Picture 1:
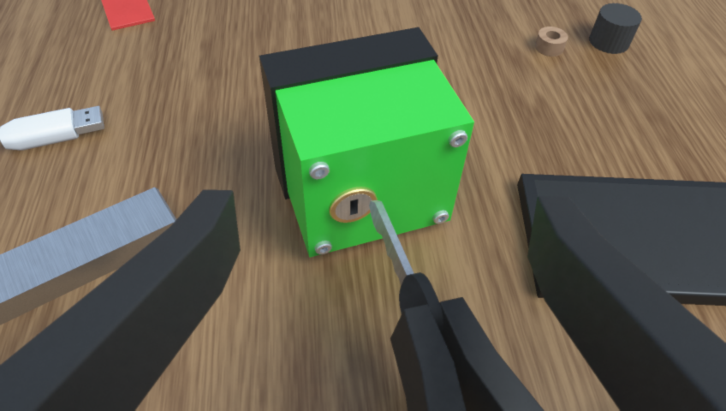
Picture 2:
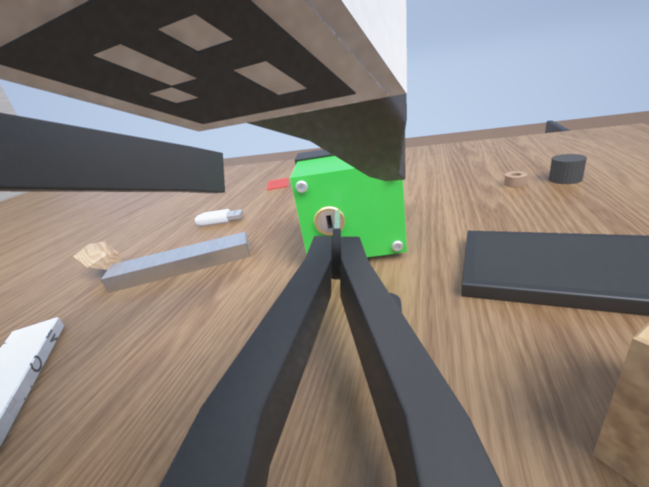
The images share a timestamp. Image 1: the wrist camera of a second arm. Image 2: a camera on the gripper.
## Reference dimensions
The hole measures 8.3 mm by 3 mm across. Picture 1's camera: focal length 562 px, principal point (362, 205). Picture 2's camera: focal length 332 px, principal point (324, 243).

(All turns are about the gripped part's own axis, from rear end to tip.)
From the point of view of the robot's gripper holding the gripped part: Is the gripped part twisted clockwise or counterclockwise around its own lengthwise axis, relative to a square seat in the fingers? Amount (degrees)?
0 deg
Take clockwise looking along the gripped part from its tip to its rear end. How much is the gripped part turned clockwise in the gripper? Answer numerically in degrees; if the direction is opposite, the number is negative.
0
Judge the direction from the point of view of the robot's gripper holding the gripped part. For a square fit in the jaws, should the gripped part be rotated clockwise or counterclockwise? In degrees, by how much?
0 deg
